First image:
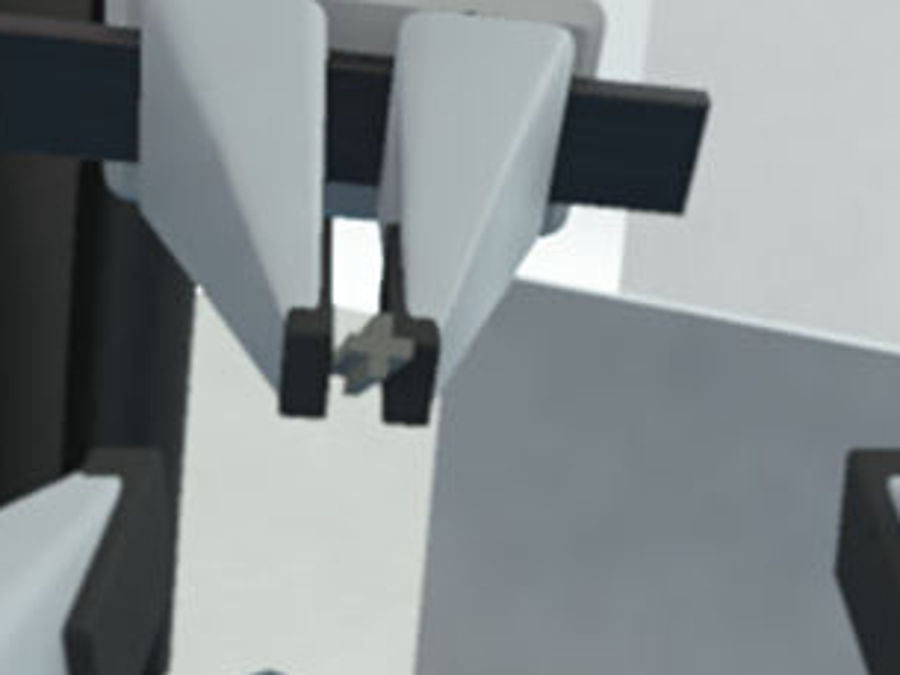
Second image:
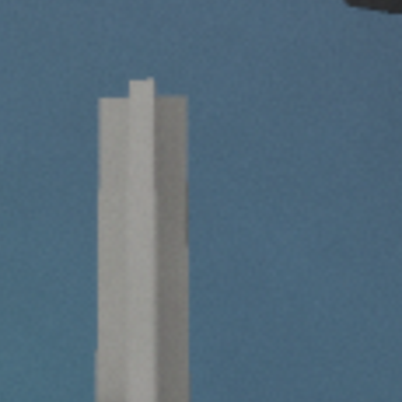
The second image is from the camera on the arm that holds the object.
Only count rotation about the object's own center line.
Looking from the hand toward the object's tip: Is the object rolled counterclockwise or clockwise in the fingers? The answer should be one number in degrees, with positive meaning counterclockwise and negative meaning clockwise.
3
